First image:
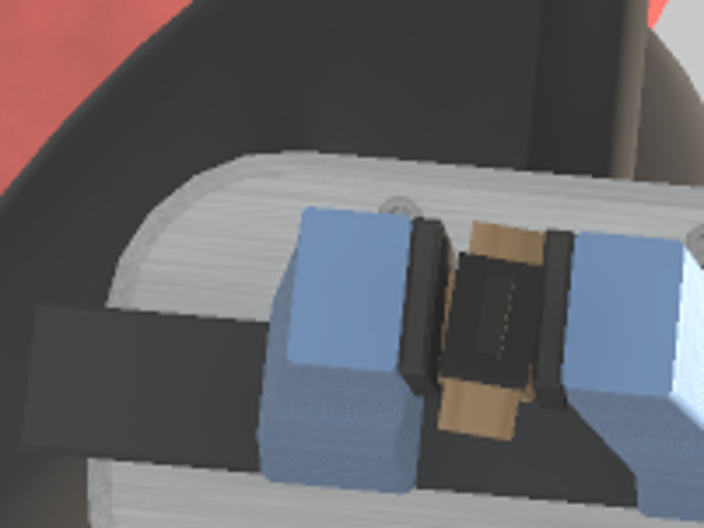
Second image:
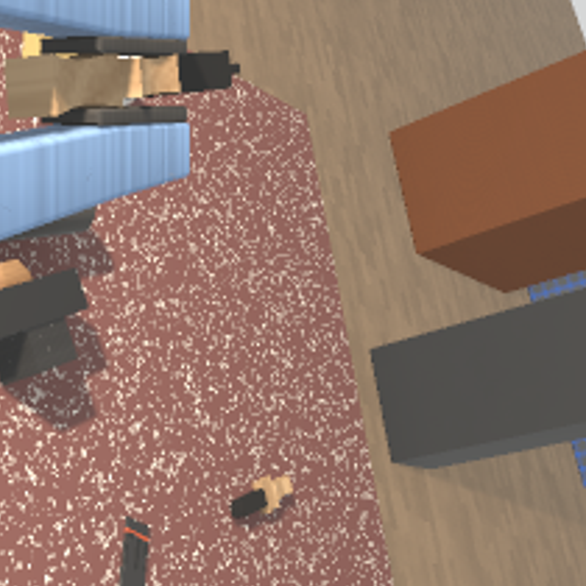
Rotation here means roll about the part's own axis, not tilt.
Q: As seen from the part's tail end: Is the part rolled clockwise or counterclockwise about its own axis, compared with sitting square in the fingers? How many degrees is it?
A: counterclockwise, 4°

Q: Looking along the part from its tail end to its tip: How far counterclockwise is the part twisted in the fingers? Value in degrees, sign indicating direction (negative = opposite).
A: 4
